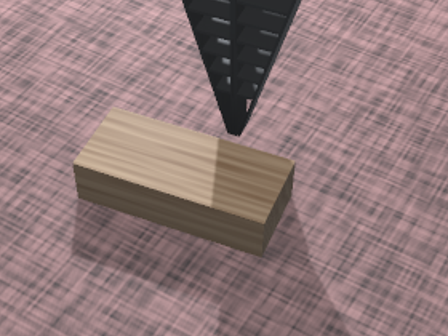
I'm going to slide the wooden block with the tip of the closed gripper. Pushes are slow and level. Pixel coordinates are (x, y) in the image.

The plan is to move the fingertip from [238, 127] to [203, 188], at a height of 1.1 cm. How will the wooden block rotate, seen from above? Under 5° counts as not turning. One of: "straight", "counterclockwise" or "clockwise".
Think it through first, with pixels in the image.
In the image, it goes mostly down.
The center of mass is at [184, 179].
The push's line passes right of the center of mass.
Pushing down, right of the center of mass, turns it clockwise.
Answer: clockwise
